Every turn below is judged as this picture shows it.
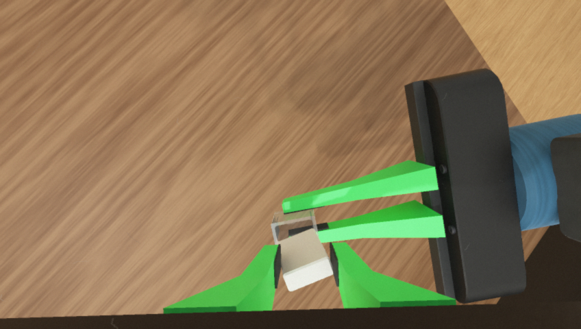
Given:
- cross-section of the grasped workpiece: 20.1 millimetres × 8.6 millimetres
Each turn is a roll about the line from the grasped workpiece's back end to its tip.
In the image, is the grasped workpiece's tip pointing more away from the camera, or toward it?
away

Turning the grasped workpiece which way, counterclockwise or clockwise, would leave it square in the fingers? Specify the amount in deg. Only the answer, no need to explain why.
clockwise, 17.0 degrees

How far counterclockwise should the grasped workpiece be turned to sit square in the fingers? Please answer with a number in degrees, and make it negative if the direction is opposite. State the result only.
-17.0
